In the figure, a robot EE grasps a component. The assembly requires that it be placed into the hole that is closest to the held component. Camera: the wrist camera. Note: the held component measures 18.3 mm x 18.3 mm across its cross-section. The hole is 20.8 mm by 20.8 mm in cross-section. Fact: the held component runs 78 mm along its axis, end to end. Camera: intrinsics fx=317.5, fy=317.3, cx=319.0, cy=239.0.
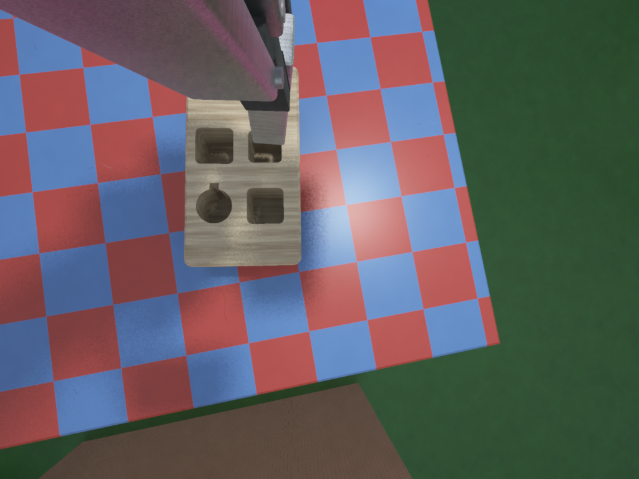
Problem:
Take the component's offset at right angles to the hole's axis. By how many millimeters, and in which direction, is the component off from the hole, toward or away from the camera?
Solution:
2.1 mm away from the camera
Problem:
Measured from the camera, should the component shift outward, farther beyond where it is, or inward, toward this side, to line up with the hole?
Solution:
Inward
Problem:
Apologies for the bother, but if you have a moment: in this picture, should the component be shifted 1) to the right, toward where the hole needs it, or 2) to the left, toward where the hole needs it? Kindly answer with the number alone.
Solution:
2
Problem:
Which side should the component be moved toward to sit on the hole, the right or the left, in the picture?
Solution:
left
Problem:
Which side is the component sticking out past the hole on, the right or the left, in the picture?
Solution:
right
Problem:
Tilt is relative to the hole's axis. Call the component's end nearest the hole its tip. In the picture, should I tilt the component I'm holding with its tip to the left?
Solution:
No
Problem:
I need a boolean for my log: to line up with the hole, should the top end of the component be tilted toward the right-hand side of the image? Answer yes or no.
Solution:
no
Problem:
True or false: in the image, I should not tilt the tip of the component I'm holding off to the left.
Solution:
True
